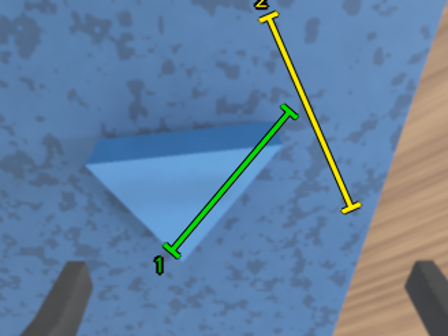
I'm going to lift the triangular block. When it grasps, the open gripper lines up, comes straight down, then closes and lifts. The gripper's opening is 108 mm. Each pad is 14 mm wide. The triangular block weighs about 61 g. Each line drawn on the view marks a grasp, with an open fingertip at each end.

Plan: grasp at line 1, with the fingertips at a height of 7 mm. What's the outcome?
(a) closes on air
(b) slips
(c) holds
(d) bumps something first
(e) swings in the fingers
c
